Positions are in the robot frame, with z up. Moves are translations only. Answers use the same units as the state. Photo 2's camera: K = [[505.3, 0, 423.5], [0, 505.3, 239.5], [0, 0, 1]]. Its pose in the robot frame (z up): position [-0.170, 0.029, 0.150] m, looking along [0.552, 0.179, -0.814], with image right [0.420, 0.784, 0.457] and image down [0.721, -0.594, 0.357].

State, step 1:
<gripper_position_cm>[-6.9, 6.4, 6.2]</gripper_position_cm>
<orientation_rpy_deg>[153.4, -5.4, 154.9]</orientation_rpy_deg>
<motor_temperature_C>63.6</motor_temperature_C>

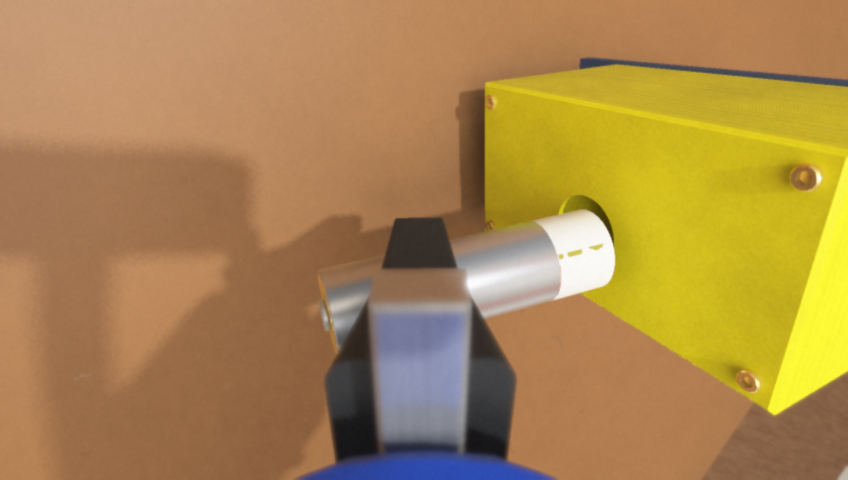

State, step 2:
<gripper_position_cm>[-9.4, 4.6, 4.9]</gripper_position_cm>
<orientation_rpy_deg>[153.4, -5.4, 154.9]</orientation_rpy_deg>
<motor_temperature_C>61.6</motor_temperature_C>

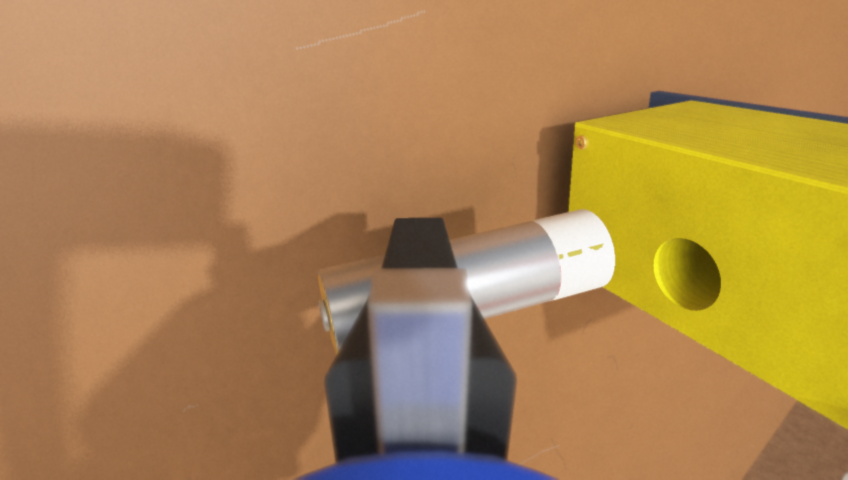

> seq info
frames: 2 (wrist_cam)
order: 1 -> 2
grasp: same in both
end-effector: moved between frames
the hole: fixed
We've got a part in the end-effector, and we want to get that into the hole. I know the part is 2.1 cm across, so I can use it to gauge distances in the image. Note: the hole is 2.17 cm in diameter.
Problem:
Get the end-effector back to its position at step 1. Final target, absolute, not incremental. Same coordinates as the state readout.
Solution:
[-6.9, 6.4, 6.2]
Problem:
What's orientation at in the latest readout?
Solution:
[153.4, -5.4, 154.9]
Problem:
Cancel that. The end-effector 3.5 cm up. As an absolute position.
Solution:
[-9.4, 4.6, 8.4]
